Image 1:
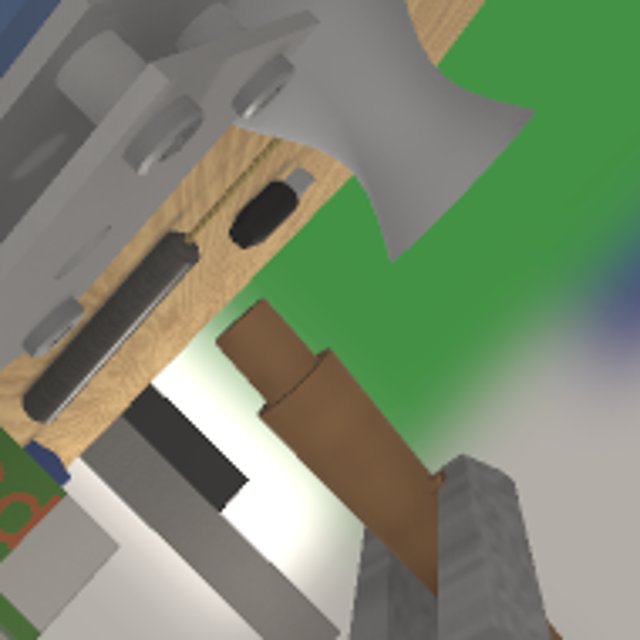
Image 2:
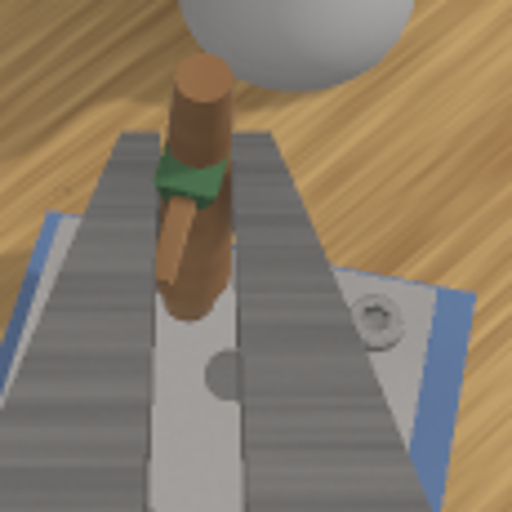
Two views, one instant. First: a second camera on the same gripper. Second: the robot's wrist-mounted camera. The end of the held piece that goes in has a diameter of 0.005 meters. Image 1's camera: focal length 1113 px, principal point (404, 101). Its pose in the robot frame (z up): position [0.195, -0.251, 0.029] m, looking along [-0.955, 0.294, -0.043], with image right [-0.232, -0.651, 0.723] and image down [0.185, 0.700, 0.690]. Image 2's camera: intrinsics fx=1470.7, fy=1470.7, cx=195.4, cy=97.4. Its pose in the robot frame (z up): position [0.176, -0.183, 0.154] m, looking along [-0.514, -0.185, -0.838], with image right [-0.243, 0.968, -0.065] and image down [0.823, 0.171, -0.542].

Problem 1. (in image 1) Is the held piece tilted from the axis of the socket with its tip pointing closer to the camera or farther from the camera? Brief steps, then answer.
Tip at (238, 319)
20 mm back along its center line: (412, 514)
If it were straight, that would be at (428, 504)
The difference has a component of 3.9 px farther from the camera
At about 2.81 px/mm, that's 3.9 / 2.81 = 1.4 mm
Its tail end leans asin(1.4 / 20) = 4° that way, so its tip points closer to the camera
Answer: Closer
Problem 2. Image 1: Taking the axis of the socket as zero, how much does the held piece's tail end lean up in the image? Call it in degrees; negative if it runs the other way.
-4
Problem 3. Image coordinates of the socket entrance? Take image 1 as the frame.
(83, 253)
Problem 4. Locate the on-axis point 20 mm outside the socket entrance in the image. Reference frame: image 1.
(271, 437)
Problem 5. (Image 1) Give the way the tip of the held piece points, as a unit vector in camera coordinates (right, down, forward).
[-0.66, -0.75, -0.01]
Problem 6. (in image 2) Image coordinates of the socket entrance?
(232, 374)
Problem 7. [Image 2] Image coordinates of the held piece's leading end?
(188, 298)
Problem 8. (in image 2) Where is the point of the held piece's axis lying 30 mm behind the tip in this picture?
(199, 133)
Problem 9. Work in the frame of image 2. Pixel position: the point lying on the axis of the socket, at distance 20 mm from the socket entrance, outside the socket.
(222, 288)
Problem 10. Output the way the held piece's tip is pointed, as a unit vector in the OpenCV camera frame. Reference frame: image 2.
[-0.03, 0.54, 0.84]
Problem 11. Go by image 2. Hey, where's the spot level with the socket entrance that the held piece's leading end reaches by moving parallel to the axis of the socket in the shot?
(196, 349)
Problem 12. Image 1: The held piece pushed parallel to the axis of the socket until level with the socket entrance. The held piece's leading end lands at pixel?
(126, 209)
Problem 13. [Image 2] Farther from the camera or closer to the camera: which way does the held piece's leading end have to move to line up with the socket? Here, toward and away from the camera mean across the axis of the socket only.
Closer
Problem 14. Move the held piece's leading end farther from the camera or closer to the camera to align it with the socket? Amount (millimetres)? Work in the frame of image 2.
Closer, 3.2 mm
